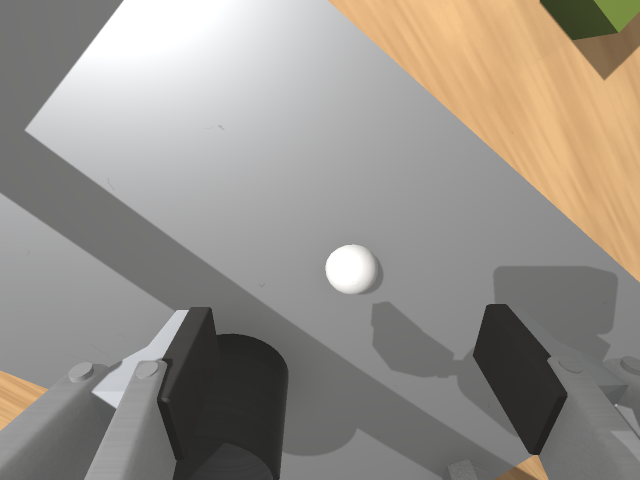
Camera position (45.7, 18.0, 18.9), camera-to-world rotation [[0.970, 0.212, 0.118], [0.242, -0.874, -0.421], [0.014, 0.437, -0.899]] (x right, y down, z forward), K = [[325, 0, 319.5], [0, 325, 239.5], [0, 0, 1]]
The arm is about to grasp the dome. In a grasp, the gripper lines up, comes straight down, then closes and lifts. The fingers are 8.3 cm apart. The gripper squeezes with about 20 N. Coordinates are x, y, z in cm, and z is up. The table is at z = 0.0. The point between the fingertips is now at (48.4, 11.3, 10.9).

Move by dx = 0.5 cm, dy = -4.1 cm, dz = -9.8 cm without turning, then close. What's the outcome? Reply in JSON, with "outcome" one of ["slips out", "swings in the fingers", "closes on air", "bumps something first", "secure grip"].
{"outcome": "slips out"}

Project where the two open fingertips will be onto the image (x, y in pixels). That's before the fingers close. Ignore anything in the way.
(259, 277) and (388, 276)

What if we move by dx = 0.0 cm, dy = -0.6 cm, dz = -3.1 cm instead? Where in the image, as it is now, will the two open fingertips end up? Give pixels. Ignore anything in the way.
(235, 291) and (437, 289)
